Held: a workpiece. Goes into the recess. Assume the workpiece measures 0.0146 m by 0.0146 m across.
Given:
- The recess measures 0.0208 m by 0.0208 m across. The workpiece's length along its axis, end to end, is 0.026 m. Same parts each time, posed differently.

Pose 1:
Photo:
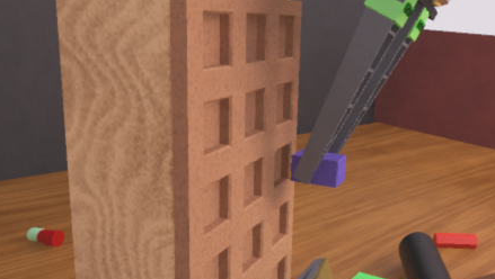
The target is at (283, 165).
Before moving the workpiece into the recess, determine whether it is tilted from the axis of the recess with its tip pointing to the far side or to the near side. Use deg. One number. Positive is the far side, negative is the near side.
+0.3
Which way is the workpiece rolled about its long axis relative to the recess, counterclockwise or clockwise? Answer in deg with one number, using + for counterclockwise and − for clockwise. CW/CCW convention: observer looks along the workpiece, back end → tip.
0.0
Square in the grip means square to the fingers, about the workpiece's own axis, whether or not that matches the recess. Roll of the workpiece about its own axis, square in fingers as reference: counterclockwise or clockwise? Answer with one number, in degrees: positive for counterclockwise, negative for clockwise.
+10.6
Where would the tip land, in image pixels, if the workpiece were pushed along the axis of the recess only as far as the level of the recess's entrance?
(284, 162)

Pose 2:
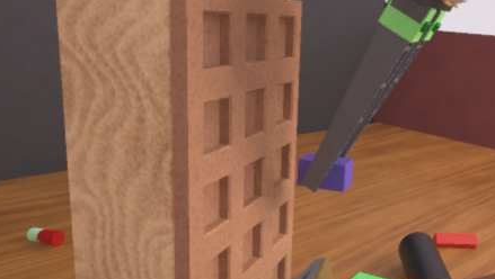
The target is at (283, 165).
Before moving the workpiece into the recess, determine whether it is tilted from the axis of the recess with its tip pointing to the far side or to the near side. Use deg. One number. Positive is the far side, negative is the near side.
0.0
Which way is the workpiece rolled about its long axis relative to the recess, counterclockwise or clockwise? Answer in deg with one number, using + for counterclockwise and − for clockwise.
0.0
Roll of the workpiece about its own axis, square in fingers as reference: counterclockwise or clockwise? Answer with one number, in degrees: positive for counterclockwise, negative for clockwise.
0.0
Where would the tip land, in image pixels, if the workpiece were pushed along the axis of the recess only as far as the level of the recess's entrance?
(283, 165)

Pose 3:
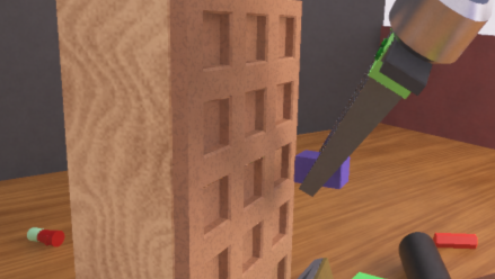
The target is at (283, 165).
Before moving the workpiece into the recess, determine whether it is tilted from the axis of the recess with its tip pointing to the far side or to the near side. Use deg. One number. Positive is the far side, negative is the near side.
0.0
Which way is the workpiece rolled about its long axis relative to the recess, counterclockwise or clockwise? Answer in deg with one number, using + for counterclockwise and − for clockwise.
0.0
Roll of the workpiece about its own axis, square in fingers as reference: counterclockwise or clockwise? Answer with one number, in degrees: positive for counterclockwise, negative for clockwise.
-25.0
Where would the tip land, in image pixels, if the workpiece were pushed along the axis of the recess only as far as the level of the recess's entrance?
(282, 163)

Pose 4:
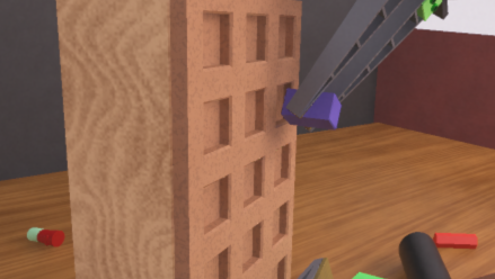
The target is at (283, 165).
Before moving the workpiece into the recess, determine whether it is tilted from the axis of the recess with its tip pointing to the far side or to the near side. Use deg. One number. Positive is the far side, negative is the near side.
-0.8
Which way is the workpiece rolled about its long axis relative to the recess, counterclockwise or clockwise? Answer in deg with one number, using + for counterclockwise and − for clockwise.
-31.1
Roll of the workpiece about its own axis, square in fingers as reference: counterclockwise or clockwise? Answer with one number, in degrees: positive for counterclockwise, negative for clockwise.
0.0
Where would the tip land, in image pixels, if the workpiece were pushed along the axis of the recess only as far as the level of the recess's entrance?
(282, 106)

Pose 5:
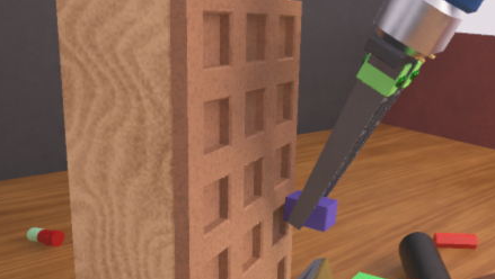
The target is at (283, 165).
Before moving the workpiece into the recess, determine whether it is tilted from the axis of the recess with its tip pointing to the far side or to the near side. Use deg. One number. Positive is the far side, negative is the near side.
+4.4
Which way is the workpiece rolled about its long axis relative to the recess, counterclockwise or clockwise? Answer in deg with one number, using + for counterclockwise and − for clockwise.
-0.6
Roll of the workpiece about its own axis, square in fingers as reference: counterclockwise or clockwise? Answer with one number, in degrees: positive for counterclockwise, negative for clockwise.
-0.4
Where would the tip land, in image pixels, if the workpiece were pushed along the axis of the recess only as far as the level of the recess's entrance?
(288, 204)

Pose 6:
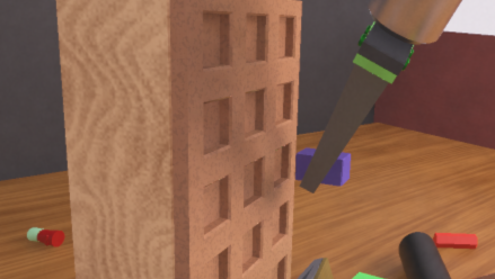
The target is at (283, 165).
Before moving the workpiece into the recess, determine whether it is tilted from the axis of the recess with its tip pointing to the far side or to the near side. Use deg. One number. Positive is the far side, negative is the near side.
+0.1
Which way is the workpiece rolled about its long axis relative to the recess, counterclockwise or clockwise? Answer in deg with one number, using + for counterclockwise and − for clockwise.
0.0
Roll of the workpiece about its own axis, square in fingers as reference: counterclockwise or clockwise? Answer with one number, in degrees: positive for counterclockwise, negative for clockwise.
-24.0
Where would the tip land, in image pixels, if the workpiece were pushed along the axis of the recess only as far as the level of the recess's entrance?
(283, 161)

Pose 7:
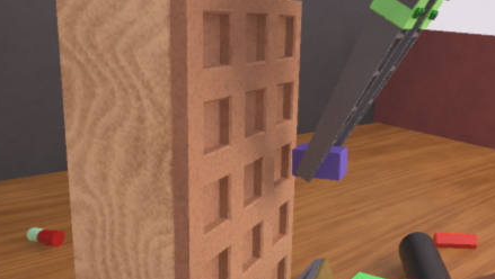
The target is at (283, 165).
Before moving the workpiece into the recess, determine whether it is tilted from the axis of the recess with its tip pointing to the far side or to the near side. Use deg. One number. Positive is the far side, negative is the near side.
-1.2
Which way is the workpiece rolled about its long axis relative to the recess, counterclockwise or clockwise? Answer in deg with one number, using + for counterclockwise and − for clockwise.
+0.2
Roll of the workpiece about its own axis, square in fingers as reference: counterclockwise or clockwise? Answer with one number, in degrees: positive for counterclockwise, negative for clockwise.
+0.1
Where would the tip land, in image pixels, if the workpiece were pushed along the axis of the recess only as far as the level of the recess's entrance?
(281, 157)
